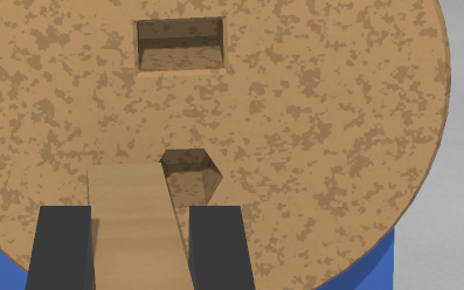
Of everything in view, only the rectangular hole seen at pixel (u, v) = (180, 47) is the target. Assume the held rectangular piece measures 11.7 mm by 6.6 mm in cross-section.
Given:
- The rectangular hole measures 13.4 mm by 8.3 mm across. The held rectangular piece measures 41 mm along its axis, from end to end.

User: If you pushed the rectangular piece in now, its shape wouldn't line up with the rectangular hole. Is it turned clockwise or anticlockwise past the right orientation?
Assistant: It's turned clockwise past it.
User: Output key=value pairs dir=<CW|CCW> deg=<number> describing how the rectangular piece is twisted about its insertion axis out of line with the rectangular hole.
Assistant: dir=CW deg=3
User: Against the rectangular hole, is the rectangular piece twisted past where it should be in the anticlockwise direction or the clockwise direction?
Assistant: clockwise
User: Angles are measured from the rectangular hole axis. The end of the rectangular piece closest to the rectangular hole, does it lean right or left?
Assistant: It leans left.
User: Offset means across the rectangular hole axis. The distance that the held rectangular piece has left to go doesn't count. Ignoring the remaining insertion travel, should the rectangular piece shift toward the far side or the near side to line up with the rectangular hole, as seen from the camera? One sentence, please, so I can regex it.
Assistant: It should shift toward the near side.
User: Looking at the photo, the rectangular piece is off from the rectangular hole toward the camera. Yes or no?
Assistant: No
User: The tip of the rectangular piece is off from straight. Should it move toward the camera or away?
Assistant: toward
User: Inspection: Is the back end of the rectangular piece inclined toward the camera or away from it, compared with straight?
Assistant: The back end is inclined 6° toward the camera.
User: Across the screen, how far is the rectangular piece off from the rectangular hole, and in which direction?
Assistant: 9.5 mm to the left
